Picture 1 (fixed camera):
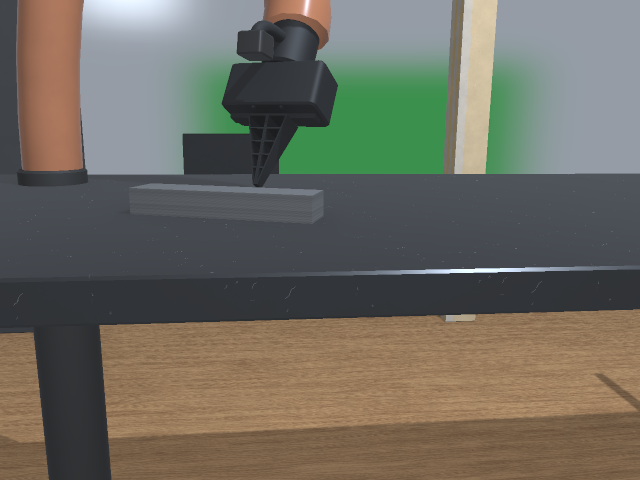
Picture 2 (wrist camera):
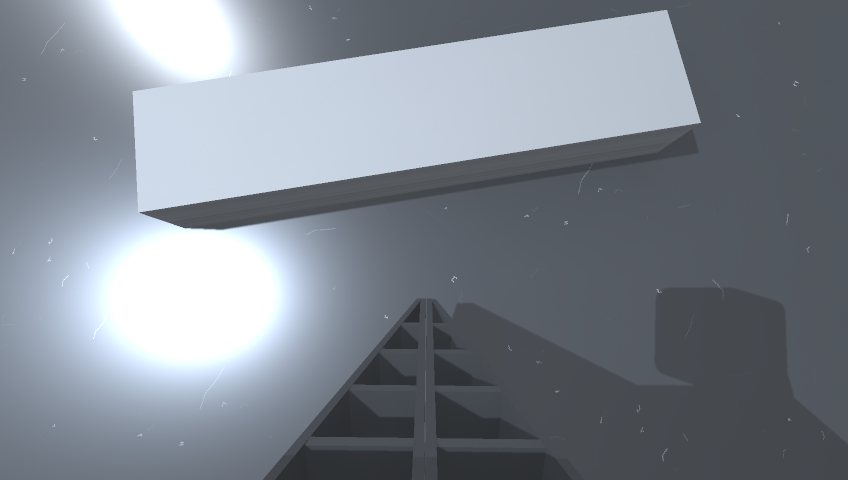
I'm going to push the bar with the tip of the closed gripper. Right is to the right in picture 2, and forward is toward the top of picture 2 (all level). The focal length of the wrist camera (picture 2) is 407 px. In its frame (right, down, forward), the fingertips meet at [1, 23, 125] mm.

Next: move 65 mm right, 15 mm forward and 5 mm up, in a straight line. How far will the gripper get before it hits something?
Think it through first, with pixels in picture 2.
Path of the gripper's tip: [426, 313] to [641, 262]
Height above the table: 21 mm to 26 mm
Nothing is in the way.
Answer: All the way
